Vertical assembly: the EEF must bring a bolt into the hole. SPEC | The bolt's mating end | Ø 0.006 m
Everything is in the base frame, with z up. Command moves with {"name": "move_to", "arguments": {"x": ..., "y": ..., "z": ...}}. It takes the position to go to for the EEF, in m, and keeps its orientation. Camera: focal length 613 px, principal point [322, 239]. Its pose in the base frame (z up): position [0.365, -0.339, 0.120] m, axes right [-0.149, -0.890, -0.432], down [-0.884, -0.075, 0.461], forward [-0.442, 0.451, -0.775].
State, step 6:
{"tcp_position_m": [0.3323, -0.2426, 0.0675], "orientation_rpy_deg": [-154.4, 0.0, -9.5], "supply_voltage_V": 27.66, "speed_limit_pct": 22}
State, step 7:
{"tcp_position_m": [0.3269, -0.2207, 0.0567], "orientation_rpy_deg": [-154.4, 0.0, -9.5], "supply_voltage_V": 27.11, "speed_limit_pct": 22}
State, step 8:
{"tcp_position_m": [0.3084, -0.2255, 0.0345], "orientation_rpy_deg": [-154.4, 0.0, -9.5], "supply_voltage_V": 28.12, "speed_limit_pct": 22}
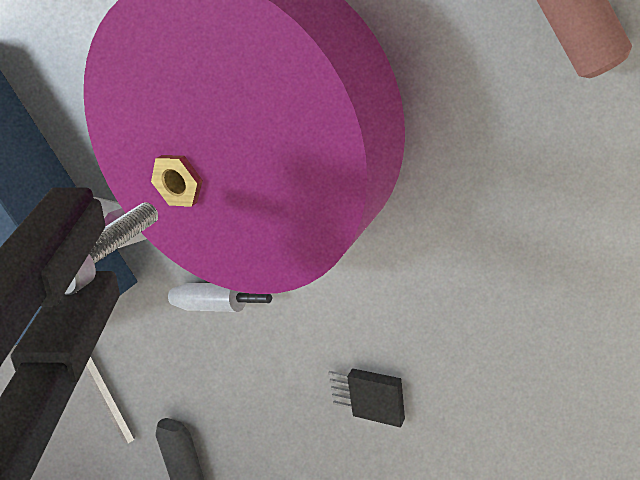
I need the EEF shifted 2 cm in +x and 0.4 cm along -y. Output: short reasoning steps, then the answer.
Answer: Now at [0.3084, -0.2255, 0.0345]
Move by [0.0200, -0.0040, 0.0000]
x: 0.3084 + 0.0200 = 0.3284
y: -0.2255 - 0.0040 = -0.2295
z: 0.0345 + 0.0000 = 0.0345
Answer: {"name": "move_to", "arguments": {"x": 0.3284, "y": -0.2295, "z": 0.0345}}
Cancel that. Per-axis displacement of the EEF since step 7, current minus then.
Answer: [-0.0185, -0.0048, -0.0222]
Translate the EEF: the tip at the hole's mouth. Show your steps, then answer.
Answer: Now at [0.3084, -0.2255, 0.0345]
Move by [0.0024, 0.0022, -0.0140]
x: 0.3084 + 0.0024 = 0.3108
y: -0.2255 + 0.0022 = -0.2233
z: 0.0345 - 0.0140 = 0.0205
Answer: {"name": "move_to", "arguments": {"x": 0.3108, "y": -0.2233, "z": 0.0205}}
